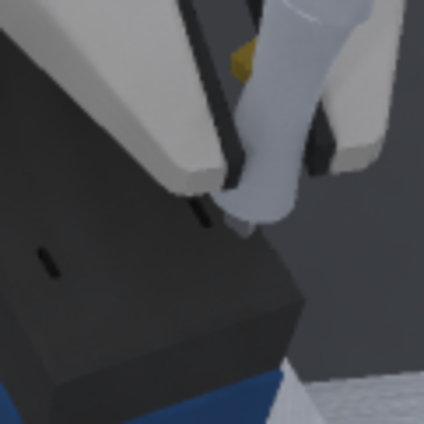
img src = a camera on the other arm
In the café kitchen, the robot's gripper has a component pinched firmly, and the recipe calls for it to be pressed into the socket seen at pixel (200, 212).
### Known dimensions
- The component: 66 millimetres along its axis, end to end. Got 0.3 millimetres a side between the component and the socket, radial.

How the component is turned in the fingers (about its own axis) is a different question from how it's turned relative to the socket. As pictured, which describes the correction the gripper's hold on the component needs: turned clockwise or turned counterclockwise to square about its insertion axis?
It needs to be turned clockwise.
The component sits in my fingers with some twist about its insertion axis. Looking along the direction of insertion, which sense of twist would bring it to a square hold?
Clockwise
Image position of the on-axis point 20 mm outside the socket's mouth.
(237, 88)
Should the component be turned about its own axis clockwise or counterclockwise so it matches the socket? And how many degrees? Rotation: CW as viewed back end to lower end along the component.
Can't tell exactly from this view: somewhere between 27° clockwise and 2° counterclockwise. I'd look again from closer, or from another side.
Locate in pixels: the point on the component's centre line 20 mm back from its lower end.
(279, 99)
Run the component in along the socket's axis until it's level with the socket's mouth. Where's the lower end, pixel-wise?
(221, 272)
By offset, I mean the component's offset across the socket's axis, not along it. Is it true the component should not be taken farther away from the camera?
No
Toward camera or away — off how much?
7.2 mm toward the camera.
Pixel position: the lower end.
(235, 228)
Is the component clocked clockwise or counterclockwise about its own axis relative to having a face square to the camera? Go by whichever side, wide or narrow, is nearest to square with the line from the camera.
clockwise
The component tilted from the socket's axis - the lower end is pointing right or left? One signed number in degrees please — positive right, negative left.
-1
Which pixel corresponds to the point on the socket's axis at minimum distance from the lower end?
(213, 167)
